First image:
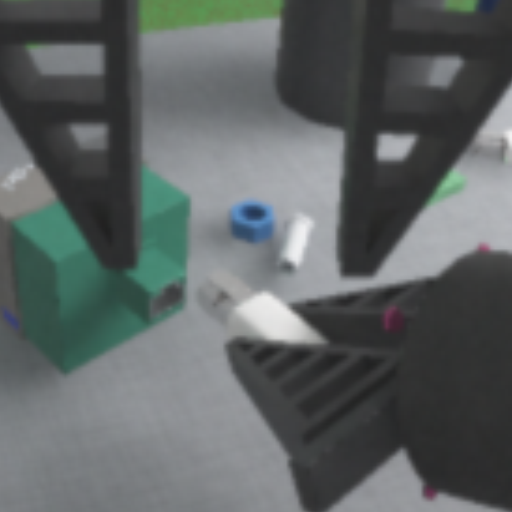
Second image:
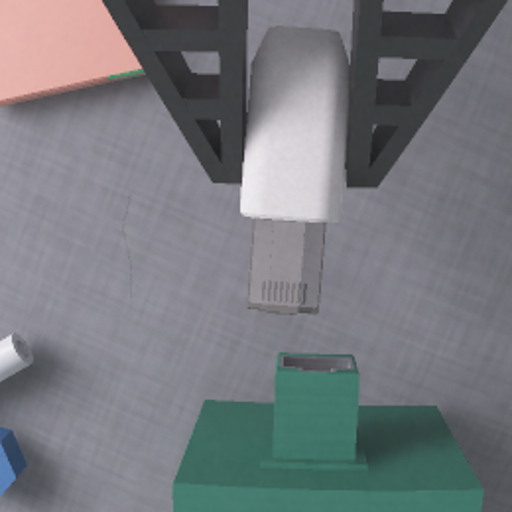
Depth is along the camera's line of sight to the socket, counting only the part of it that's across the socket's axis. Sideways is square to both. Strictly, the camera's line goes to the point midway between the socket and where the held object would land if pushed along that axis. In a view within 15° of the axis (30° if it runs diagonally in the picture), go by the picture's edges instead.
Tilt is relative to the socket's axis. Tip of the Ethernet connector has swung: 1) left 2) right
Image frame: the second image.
1
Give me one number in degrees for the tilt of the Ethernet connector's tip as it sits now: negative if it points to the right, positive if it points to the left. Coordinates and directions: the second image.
+2°
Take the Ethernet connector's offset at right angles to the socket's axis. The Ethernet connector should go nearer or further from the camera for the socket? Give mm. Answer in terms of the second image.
Further, 9 mm.
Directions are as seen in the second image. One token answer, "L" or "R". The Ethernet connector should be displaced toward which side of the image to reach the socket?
R
